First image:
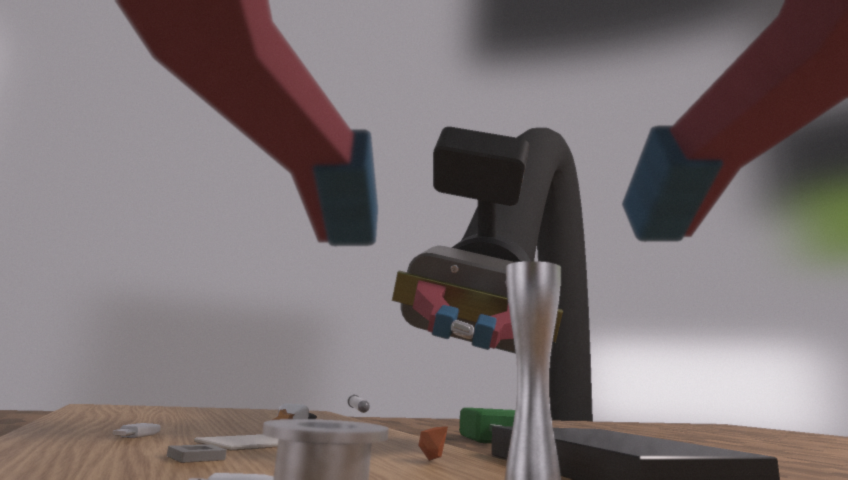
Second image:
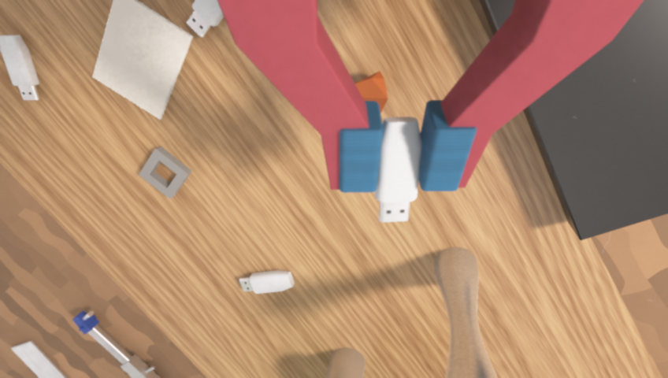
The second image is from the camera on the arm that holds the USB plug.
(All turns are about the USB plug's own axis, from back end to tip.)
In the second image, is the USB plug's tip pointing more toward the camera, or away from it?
away
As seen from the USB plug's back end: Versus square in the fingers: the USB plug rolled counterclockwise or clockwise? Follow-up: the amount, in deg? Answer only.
5 deg counterclockwise
